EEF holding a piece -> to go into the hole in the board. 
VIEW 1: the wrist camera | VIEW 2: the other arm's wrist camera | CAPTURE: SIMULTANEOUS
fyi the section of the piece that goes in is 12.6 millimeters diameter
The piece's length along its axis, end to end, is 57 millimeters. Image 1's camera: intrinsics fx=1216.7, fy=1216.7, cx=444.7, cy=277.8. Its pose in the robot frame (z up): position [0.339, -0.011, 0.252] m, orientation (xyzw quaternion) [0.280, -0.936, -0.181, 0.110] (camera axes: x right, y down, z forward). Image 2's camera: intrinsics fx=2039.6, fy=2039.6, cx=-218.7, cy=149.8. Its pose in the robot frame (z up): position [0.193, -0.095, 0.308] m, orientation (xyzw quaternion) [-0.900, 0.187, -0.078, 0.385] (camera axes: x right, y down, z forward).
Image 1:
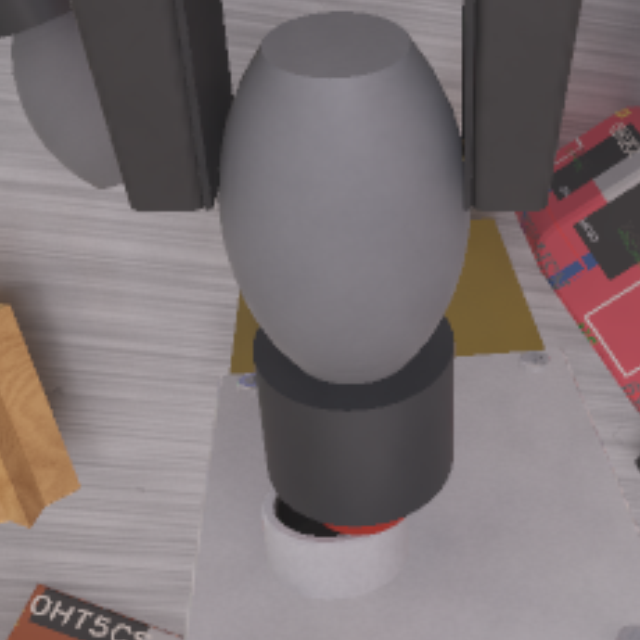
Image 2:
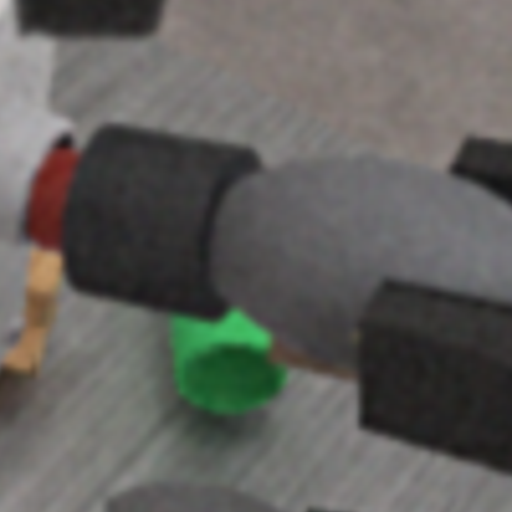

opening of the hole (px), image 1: (334, 500)
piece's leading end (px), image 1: (362, 495)
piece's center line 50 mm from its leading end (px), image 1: (340, 117)
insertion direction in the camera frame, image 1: [0.03, 0.91, 0.41]
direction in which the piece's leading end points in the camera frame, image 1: [0.00, 0.80, 0.60]
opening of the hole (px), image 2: (48, 186)
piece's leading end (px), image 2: (49, 197)
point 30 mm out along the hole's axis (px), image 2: (281, 275)
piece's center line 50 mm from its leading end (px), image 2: (466, 284)
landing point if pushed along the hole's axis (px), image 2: (38, 193)
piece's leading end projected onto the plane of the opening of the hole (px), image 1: (363, 506)

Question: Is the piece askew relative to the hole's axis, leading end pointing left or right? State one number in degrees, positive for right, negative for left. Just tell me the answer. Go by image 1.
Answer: -0.4

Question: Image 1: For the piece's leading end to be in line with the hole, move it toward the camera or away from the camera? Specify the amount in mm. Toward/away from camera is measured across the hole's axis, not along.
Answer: away, 1.8 mm

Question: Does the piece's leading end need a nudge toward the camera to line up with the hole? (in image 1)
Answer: no

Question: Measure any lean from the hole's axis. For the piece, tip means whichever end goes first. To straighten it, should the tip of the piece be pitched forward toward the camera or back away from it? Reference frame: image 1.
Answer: The tip should be pitched forward toward the camera.

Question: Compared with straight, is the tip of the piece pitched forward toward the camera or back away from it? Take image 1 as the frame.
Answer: The tip is pitched back away from the camera.
